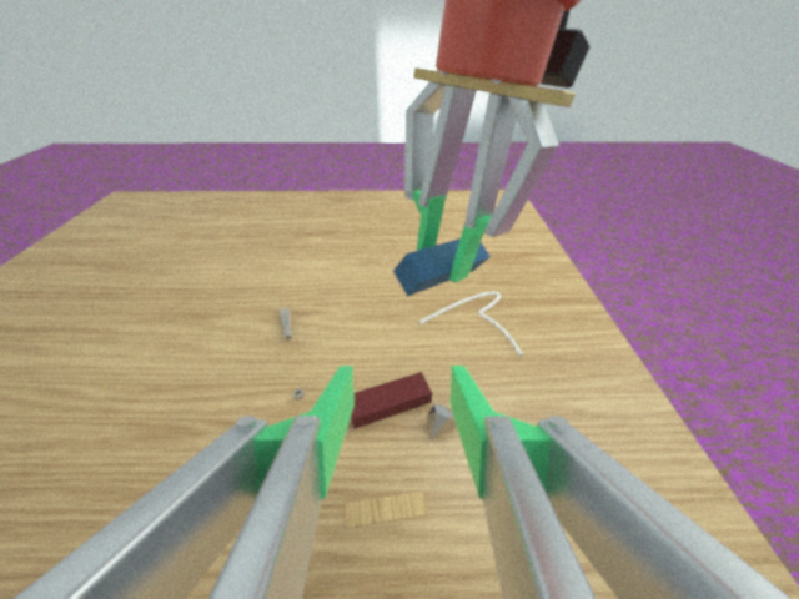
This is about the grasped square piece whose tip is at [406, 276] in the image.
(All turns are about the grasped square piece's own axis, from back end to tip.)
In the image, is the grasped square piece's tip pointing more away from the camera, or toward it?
toward

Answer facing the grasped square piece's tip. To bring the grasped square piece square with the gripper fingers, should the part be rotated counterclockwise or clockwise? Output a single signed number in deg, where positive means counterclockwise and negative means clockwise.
30

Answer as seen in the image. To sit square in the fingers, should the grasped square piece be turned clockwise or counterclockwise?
counterclockwise
